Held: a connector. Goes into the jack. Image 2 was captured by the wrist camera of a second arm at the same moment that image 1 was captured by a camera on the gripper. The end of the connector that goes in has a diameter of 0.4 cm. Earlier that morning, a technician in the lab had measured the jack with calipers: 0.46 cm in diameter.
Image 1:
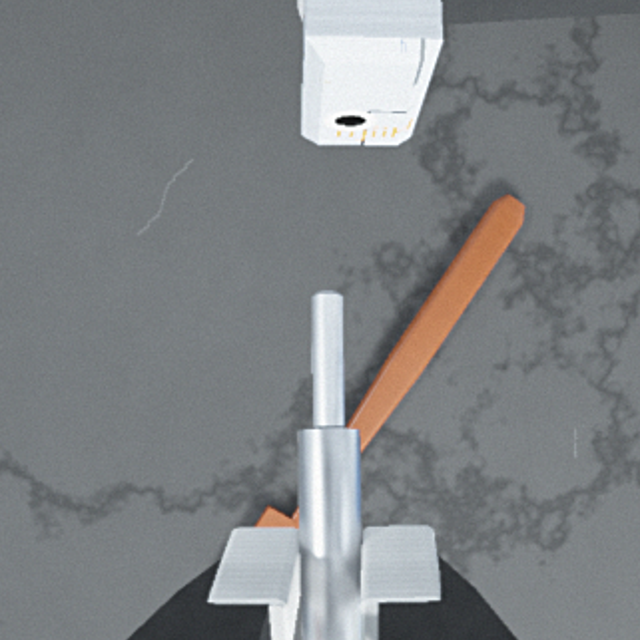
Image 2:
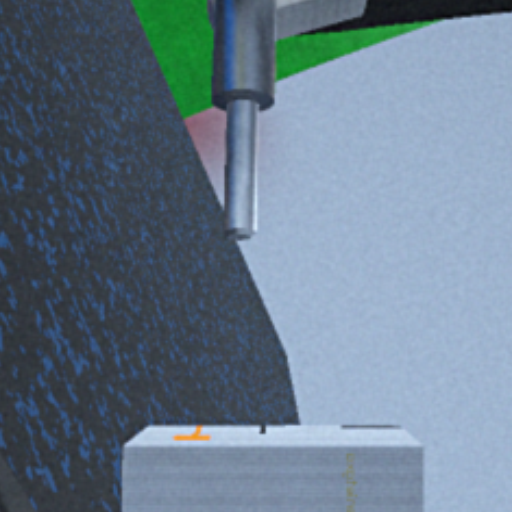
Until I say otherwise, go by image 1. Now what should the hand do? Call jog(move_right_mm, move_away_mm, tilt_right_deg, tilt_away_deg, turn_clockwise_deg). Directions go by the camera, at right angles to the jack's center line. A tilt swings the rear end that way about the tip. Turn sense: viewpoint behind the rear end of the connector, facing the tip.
jog(3.2, -0.3, 0, 0, 0)
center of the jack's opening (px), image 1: (350, 120)
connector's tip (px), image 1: (327, 292)
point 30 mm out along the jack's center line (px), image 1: (352, 337)
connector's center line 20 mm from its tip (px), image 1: (329, 446)
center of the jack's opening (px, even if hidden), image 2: (238, 431)
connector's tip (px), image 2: (239, 237)
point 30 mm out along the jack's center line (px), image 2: (242, 181)
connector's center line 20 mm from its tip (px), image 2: (243, 87)
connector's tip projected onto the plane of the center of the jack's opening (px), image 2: (236, 433)
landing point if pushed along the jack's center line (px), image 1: (326, 121)
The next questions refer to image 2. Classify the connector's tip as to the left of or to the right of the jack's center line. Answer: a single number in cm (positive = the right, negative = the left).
-0.02
